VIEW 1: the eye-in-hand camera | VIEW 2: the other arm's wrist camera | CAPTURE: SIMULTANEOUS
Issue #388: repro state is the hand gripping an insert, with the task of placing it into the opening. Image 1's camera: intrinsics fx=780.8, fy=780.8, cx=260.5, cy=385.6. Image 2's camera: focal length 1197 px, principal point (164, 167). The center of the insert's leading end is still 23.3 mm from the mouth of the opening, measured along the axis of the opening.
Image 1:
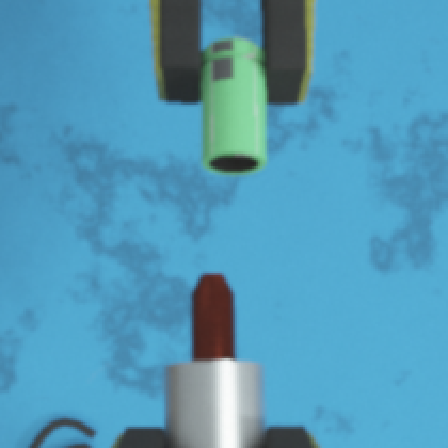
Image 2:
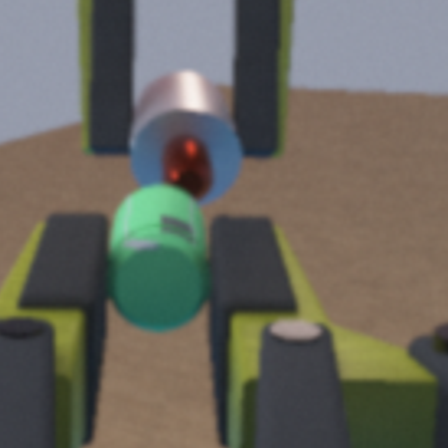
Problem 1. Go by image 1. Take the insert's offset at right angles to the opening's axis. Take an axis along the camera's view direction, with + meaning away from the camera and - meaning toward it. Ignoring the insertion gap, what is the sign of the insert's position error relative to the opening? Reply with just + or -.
-
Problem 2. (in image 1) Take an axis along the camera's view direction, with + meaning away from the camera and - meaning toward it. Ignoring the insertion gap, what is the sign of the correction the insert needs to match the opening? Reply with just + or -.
+
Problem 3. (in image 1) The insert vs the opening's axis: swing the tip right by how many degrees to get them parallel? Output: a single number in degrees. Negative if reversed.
1
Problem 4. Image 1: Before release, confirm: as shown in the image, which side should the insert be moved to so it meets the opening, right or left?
Right
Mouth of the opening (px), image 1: (234, 163)
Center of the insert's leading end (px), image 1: (212, 275)
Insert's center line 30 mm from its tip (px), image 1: (215, 425)
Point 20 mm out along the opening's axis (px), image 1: (235, 260)
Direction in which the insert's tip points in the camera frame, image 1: [-0.02, -1.00, 0.09]
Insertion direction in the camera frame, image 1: [-0.01, -1.00, 0.09]
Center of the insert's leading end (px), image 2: (188, 184)
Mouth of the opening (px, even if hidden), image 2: (159, 230)
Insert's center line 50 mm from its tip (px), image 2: (181, 122)
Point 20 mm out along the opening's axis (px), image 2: (160, 194)
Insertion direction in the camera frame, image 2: [0.00, 0.23, -0.97]
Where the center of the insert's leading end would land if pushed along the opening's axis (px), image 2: (191, 224)
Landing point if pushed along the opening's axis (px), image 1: (211, 162)
